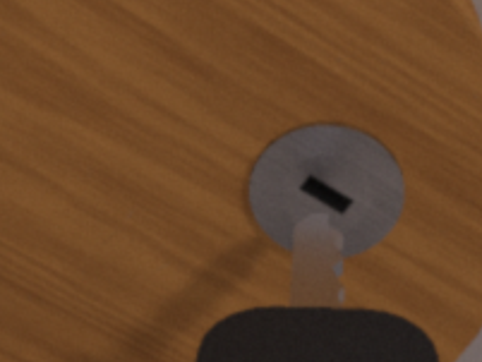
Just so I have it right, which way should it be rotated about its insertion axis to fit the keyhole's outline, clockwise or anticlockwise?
Clockwise
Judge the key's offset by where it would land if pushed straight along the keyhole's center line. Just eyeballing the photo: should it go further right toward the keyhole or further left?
It should go further right.
